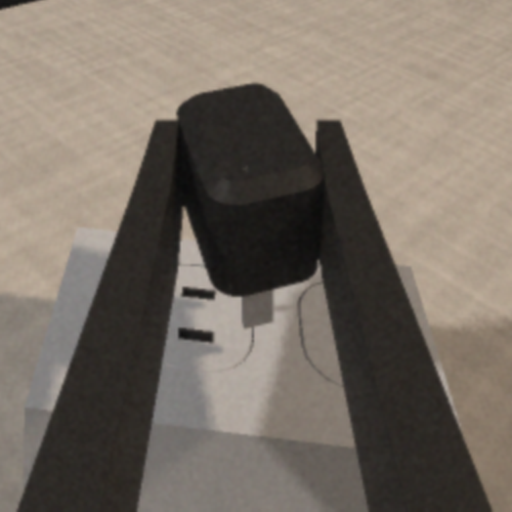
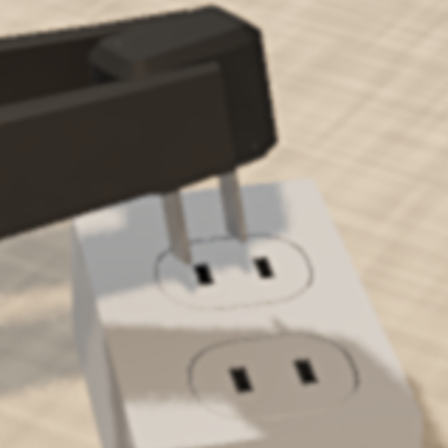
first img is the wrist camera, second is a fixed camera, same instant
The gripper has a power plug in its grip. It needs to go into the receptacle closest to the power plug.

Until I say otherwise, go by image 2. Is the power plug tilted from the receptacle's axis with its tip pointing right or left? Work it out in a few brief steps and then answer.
Tip at x=210, y=249
30 mm back along its center line: x=187, y=112
If it were straight, that would be at x=211, y=118
The difference has a component of 24.8 px left
At about 5.2 px/mm, that's 24.8 / 5.2 = 4.8 mm
Its rear end leans asin(4.8 / 30) = 9° that way, so its tip points right
So: Right
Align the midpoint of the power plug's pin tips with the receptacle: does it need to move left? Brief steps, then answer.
Tip at x=210, y=249, receptacle at x=234, y=271
Gap along the axis ≈ 12.8 mm
Pushed straight in, it lands at x=209, y=302
Its miss has a component of 23.9 px left
Scale that way ≈ 4.9 px/mm
Offset = 23.9 / 4.9 = 4.9 mm
So: No
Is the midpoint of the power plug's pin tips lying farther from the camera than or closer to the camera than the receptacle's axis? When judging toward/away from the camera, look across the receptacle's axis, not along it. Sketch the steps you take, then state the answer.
Image 2: tip at x=210, y=249, receptacle at x=234, y=271
Image 1: tip at x=248, y=299, receptacle at x=197, y=313
Let g be the gap along the axis, d the offset away from image 2's camera, and s the offset to the right in image 2
s ≈ -4.9 mm
In image 2 it looks 4.3 mm out along the axis: 0.83 g + 0.56 d = 4.3
In image 1 it looks 10.4 mm across the axis (right is positive): -0.99 d + 0.15 s = 10.4
Solving: g = 12.8 mm, d = -11.2 mm
So: Closer
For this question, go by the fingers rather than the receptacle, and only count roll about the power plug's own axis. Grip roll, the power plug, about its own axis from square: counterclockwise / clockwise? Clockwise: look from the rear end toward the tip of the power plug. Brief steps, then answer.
Across its tip, its midline runs from x=178, y=261 to x=241, y=237
Square in the fingers, that would run from x=175, y=257 to x=244, y=241
So it's rolled about 18° counterclockwise
So: Counterclockwise
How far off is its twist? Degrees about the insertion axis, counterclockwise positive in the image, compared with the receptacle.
+18
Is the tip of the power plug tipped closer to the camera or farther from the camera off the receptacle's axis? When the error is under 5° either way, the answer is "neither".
Closer
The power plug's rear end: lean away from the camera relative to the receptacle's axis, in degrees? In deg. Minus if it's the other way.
6
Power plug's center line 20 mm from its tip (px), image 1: x=247, y=233
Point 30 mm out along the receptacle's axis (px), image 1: x=211, y=208
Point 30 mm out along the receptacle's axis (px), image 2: x=236, y=146
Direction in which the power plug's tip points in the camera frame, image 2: [0.11, 0.92, 0.39]
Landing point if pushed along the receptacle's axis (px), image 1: x=240, y=343
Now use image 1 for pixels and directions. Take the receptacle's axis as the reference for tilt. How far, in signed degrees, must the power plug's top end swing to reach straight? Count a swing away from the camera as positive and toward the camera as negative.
+8°
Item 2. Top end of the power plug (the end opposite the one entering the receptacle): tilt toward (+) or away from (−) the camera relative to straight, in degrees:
8°
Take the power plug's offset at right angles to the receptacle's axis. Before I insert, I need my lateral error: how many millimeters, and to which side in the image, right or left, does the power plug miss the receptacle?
10.6 mm, right
